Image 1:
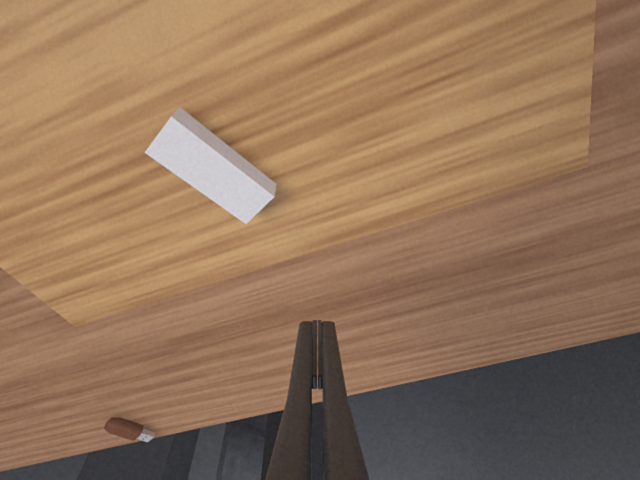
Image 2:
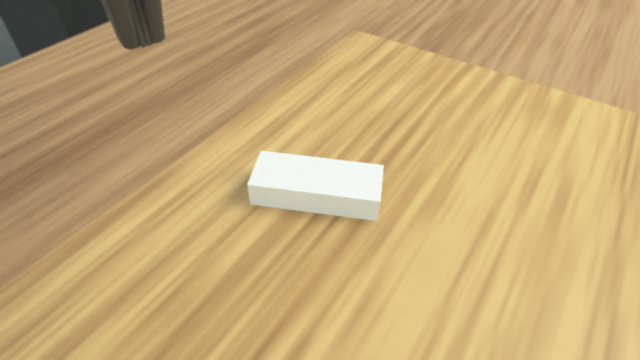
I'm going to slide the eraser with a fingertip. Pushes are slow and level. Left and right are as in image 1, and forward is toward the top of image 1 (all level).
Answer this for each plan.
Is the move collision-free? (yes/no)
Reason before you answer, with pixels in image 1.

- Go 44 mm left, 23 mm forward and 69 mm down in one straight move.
Path of the gripper's tip: (317, 326) to (225, 183)
Height above the table: 69 mm to 0 mm
After 71 mm, a finger hits the eraser at (238, 195).
Answer: no
